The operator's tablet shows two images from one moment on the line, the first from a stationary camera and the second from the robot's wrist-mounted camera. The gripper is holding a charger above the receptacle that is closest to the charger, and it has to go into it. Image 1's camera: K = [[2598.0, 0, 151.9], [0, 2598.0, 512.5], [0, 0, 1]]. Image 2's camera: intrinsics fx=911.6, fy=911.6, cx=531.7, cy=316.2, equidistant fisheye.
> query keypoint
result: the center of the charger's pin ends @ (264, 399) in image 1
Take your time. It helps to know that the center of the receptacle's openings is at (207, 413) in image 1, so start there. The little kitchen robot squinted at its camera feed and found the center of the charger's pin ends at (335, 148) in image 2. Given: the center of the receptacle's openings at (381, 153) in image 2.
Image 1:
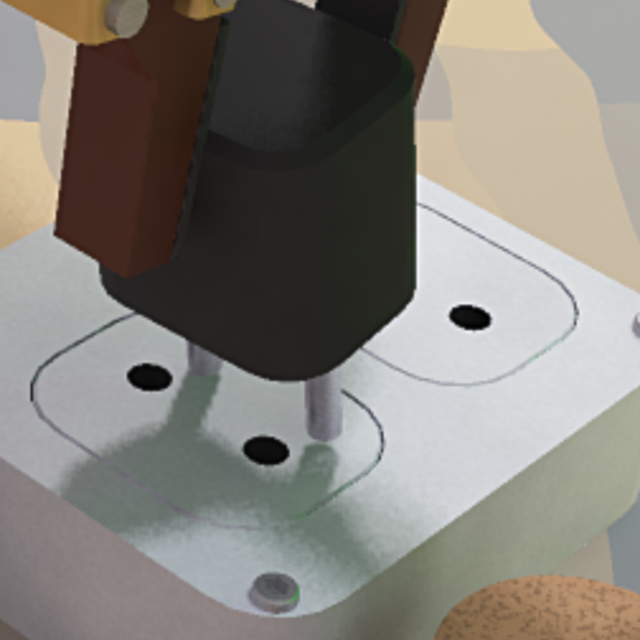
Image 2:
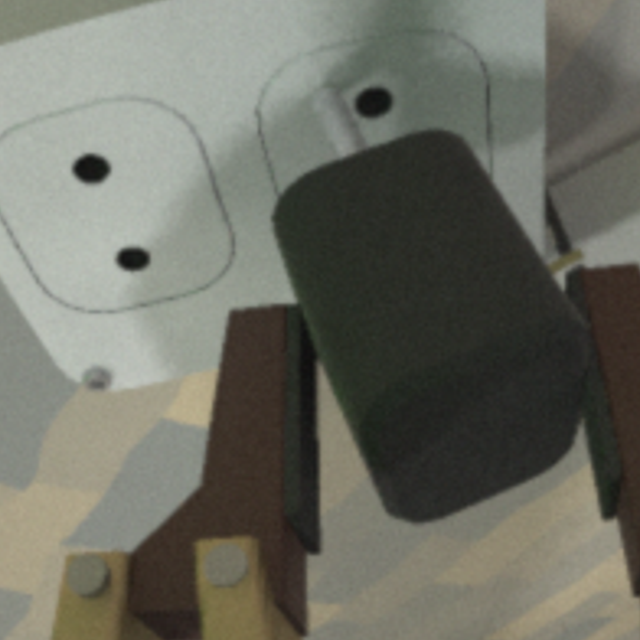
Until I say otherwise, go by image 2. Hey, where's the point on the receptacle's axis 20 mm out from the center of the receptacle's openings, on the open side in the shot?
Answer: (407, 250)

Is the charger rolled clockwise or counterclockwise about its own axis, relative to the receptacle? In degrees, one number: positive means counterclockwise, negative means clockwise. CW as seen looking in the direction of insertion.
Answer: 1

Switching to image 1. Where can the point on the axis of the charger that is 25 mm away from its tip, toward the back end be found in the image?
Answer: (254, 241)

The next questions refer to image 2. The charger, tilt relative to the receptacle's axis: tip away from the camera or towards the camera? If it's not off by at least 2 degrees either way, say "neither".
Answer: towards

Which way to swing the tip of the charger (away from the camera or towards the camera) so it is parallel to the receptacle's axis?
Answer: away

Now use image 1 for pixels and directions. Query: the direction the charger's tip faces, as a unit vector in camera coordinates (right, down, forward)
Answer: [0.08, 0.69, 0.72]

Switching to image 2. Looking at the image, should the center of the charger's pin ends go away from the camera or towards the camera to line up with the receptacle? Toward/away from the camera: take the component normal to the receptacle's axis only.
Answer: away

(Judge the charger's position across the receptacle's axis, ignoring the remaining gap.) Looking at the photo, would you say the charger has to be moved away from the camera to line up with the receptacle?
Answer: Yes

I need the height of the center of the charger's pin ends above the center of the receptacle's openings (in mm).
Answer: 1.1

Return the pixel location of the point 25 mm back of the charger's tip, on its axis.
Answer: (399, 274)

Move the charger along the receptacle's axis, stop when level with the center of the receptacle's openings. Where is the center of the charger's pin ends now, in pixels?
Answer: (335, 144)

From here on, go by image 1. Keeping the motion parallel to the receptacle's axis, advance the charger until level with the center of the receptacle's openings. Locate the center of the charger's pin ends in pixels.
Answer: (263, 405)

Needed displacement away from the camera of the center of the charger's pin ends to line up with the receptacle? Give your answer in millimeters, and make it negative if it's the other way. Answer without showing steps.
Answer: -3.1

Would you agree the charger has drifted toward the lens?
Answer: No
